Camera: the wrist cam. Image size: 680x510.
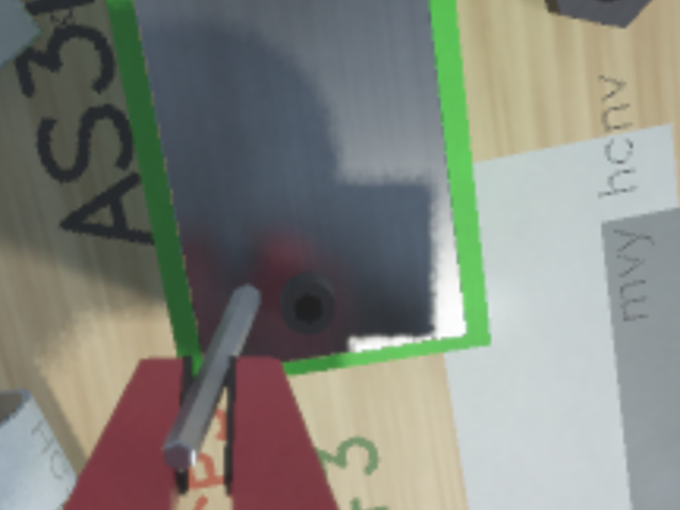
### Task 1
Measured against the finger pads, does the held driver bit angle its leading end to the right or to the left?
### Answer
Right
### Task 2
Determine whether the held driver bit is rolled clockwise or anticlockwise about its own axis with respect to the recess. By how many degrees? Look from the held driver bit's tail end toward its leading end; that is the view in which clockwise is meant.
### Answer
Can't tell exactly from this view: somewhere between 24.0° clockwise and 5.0° anticlockwise. I'd look again from closer, or from another side.
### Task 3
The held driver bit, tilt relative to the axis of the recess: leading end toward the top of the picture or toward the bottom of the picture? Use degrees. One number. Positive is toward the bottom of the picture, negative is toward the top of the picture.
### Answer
-7.2
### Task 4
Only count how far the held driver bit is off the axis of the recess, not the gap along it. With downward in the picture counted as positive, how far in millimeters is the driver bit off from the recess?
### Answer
-3 mm
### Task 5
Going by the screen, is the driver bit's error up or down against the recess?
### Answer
The error is up on the screen.
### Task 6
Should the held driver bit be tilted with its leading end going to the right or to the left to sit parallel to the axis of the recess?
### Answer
Left
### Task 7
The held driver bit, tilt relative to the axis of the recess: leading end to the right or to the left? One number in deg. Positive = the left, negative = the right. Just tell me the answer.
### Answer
-8.4
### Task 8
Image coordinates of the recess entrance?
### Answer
(308, 308)
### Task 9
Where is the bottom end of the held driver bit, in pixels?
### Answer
(247, 296)
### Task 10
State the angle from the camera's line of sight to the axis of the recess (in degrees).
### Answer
15.4
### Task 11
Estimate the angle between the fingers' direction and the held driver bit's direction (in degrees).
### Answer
25.7
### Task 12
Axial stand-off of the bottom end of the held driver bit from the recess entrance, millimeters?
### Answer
6 mm
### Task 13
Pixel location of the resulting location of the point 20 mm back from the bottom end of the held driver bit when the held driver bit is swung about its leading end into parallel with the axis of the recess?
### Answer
(244, 339)
